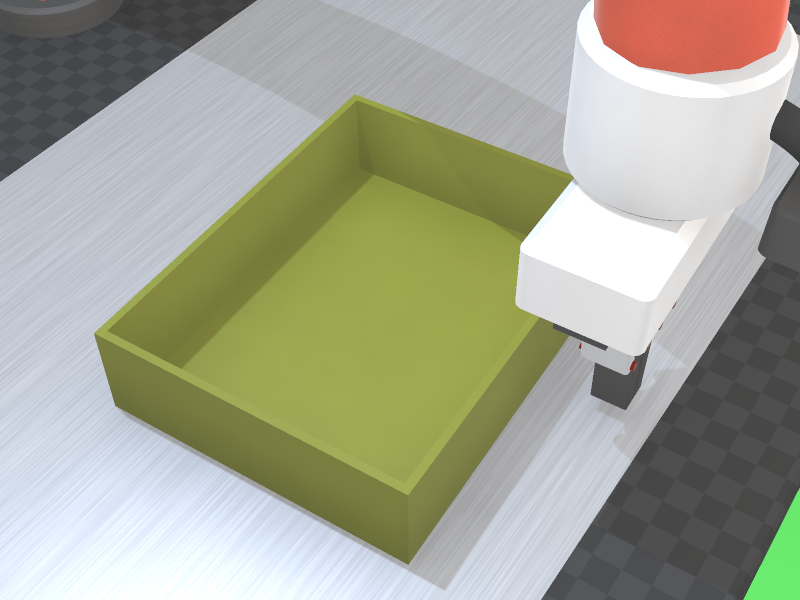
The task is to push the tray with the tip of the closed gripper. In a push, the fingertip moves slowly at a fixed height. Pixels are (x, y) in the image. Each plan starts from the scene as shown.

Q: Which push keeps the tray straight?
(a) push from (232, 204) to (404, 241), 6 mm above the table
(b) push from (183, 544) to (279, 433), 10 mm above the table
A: (b)

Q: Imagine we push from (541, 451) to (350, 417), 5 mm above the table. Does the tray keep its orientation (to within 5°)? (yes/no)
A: no

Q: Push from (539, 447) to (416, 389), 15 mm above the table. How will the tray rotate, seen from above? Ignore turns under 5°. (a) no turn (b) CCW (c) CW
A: c
